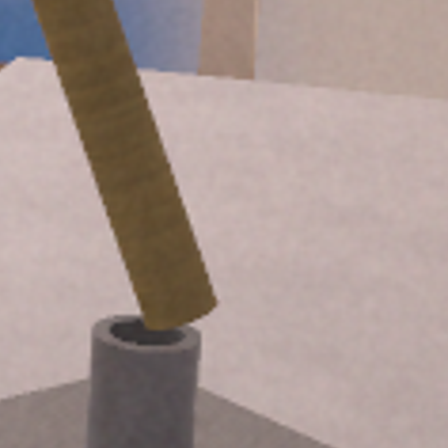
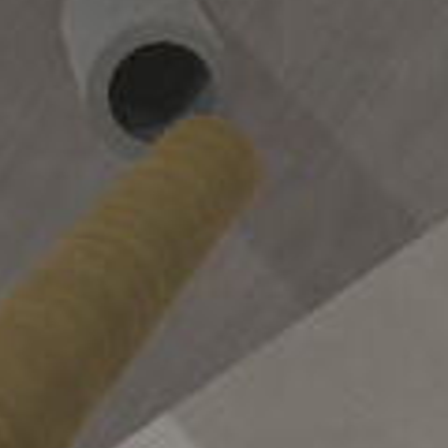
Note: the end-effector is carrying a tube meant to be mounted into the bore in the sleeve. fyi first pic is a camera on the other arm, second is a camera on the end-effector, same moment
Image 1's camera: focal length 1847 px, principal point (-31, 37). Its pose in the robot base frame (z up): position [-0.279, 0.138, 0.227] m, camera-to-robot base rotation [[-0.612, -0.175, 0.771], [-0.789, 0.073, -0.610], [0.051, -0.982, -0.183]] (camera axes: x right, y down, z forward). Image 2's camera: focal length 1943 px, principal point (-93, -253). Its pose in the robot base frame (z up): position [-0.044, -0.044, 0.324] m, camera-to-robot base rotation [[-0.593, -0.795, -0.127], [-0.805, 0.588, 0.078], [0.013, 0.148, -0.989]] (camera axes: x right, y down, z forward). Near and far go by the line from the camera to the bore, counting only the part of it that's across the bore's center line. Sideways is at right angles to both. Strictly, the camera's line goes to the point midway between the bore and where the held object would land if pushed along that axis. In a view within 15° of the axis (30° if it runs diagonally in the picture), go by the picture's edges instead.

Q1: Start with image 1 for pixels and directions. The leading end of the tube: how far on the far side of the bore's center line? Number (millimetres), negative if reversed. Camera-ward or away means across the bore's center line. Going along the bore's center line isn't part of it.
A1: -5.0

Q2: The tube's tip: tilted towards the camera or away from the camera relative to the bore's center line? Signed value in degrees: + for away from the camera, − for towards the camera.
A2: -1

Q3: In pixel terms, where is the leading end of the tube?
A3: (181, 314)

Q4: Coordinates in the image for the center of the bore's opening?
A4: (146, 332)

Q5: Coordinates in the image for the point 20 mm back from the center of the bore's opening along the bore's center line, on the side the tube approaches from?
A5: (157, 189)

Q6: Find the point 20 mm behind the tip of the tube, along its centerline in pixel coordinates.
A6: (132, 172)

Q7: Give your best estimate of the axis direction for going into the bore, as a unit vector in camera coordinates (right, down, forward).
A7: [-0.05, 0.98, 0.18]

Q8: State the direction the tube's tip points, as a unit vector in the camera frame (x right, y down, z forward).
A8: [0.33, 0.94, 0.11]

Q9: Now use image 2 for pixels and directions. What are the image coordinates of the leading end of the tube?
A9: (205, 167)

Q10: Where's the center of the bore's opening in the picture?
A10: (161, 93)

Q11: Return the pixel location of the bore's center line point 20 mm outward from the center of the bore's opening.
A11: (194, 168)

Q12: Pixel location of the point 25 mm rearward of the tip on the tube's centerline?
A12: (137, 247)

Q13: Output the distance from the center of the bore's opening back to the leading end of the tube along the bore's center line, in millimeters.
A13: 4.7

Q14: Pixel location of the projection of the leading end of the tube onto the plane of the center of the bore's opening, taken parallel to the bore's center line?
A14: (197, 149)

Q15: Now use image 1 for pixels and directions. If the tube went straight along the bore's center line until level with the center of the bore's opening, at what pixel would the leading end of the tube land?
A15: (179, 348)
